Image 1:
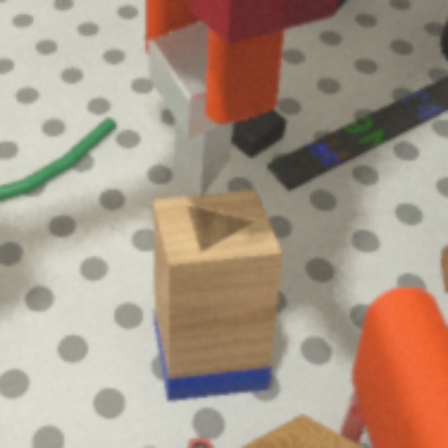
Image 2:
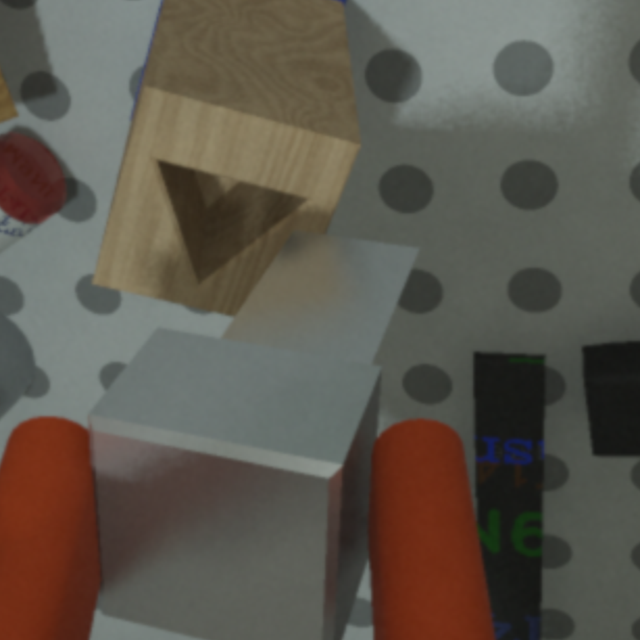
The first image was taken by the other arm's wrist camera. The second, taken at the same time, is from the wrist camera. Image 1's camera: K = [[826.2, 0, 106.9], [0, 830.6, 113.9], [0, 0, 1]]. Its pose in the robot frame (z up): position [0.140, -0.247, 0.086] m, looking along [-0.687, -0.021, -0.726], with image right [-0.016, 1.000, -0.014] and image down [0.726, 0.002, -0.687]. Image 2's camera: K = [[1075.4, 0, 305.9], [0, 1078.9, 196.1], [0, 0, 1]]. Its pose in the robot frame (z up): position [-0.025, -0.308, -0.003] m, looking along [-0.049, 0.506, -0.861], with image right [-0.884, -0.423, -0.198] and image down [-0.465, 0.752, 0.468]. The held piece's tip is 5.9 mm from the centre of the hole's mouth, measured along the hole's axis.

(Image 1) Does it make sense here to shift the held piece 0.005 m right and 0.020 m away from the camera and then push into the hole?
Not yet. That move goes the wrong way. Tilt the held piece's back end 19 degrees away from the camera, pivoting on its tip. Turn it 17 degrees clockwise, as seen from its back end. Move the held piece 0.005 m right and 0.020 m towards the camera. Then guide it straight in.
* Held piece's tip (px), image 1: x=201, y=172
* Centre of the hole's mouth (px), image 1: x=214, y=224
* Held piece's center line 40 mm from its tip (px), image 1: x=205, y=101
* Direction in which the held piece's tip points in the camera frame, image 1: [0.06, 0.61, 0.79]
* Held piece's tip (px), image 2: x=354, y=272
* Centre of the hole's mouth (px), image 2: x=221, y=218
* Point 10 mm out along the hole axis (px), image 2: x=218, y=256
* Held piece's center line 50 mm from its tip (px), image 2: x=249, y=473
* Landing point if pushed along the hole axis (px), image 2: x=352, y=249
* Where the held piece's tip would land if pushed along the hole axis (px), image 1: x=201, y=185
